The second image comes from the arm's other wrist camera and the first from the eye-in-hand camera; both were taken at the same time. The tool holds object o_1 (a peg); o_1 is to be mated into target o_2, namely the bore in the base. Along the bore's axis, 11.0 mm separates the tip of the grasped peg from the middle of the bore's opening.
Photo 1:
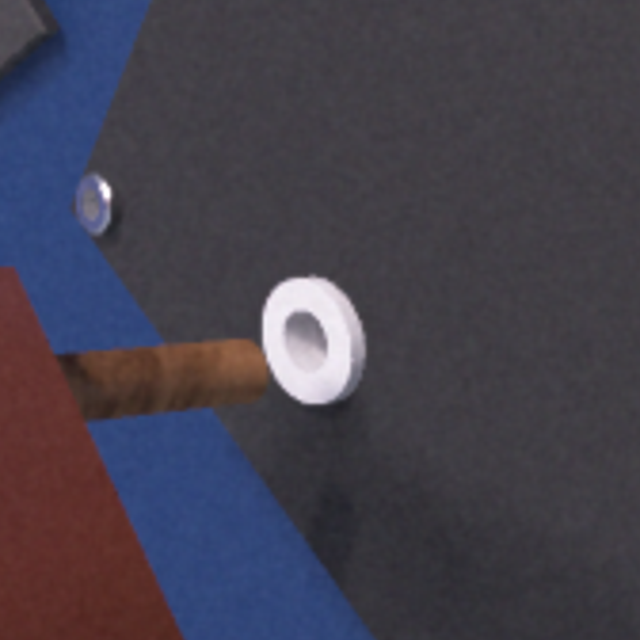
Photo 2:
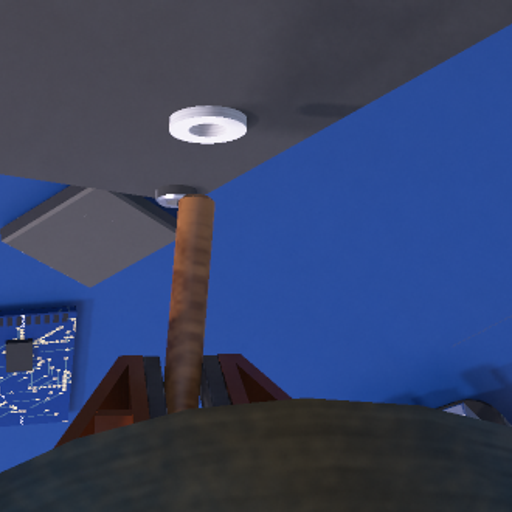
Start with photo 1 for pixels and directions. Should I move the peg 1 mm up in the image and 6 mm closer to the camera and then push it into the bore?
Not yet. That move goes the wrong way. Tilt the peg's tail end 3° down in the image and 2° farther from the camera, pivoting on its tip. Move the peg 1 mm up in the image and 6 mm farther from the camera. Then push it straight in.
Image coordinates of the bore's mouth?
(304, 341)
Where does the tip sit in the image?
(252, 370)
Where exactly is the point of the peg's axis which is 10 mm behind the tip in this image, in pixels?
(141, 381)
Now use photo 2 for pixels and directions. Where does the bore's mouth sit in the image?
(207, 130)
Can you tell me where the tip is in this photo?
(197, 198)
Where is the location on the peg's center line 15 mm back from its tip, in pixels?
(187, 315)
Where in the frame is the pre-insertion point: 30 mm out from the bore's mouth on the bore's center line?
(205, 356)
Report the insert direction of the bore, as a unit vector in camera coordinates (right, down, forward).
[0.02, -0.99, 0.16]
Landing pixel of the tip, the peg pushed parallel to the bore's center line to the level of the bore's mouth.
(198, 113)
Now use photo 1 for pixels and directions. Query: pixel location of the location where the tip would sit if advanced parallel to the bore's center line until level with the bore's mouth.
(362, 350)
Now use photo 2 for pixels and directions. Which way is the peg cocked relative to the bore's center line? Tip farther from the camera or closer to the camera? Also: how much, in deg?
0°
